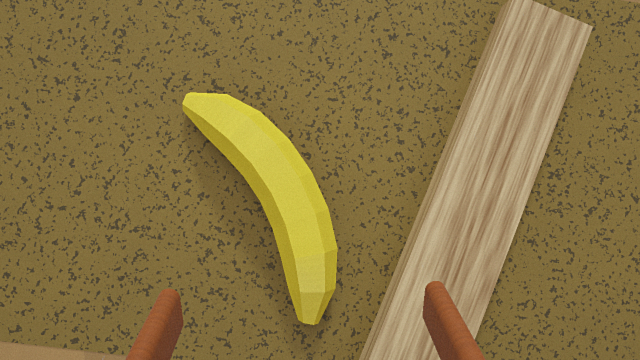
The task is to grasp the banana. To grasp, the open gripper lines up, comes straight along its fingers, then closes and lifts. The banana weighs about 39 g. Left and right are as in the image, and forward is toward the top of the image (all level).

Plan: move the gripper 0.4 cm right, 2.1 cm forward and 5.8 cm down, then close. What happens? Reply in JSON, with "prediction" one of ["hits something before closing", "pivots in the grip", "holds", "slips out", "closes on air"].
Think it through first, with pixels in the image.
Open fingertips: [233, 223] and [390, 219]
Their height above the table: 2.4 cm
Way in: clear.
The fingers overlap it by 0.2 cm from their tips.
They meet a corner or a slope.
That's too steep for friction to hold.
Answer: {"prediction": "slips out"}
